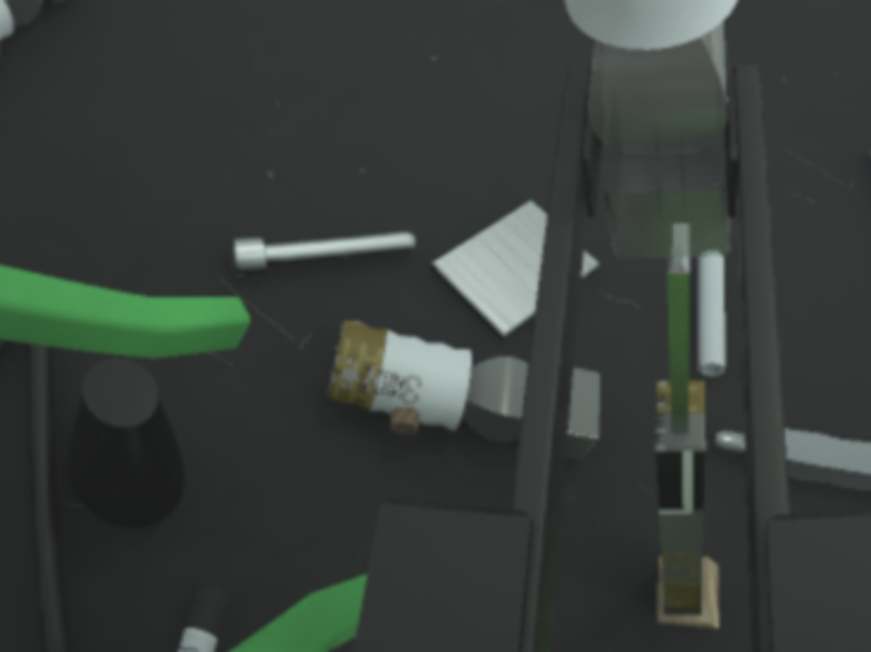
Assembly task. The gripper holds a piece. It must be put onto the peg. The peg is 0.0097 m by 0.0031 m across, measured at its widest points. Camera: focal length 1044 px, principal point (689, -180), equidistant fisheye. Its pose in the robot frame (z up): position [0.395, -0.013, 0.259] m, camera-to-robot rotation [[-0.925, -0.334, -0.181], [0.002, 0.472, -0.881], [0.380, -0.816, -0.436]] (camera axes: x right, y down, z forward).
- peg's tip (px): (678, 244)
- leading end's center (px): (673, 200)
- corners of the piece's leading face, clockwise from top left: (622, 148), (726, 144), (730, 256), (614, 260)
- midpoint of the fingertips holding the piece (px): (663, 92)
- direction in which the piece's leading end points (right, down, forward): [0.06, 0.90, 0.43]
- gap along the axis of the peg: 13.7 mm
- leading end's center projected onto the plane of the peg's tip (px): (674, 260)

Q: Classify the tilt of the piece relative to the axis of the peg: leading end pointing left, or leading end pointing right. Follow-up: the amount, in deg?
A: 3 degrees right

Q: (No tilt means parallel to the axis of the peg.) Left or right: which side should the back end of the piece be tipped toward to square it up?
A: Right

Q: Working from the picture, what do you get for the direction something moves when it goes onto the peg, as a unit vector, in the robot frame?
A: [-0.38, 0.00, -0.93]

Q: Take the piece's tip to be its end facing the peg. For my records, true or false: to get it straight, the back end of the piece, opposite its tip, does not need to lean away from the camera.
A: True

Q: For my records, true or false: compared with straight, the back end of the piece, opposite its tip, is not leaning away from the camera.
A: False

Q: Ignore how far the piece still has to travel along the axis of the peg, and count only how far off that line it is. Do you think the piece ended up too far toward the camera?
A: Yes

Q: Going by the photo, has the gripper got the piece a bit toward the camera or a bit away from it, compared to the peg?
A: A bit toward the camera, 3.0 mm.

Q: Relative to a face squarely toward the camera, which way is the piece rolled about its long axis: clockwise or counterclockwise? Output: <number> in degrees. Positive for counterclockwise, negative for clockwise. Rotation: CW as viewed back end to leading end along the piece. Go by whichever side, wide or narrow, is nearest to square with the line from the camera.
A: -5

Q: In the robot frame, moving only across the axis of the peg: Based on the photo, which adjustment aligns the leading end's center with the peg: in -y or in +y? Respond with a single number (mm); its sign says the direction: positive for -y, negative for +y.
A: 3.0

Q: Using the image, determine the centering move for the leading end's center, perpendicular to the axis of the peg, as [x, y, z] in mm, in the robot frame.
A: [-0.5, -3.0, 0.2]

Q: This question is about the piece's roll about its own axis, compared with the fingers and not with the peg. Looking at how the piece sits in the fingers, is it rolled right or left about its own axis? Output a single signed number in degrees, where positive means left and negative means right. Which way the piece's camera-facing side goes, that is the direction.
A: 0
